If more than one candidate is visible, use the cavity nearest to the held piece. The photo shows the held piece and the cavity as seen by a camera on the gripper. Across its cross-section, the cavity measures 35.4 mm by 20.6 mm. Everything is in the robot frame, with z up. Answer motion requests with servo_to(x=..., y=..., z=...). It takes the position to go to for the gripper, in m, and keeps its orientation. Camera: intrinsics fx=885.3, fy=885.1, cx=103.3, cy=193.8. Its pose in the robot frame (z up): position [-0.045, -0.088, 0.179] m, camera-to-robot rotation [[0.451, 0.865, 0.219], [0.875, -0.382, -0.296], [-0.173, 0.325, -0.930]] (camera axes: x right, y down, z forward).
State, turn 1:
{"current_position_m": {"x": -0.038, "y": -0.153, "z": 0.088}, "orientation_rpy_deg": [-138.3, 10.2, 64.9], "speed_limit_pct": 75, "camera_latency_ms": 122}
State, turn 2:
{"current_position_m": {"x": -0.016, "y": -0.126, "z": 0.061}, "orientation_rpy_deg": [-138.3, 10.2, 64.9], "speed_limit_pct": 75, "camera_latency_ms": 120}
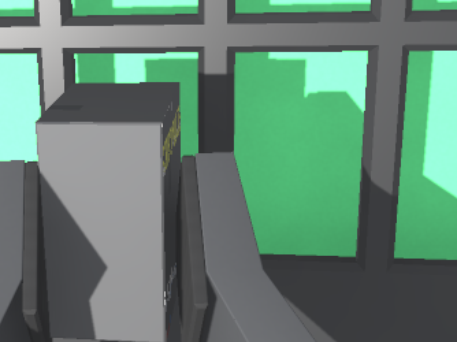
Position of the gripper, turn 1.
{"x": -0.038, "y": -0.153, "z": 0.088}
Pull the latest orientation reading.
[-138.3, 10.2, 64.9]
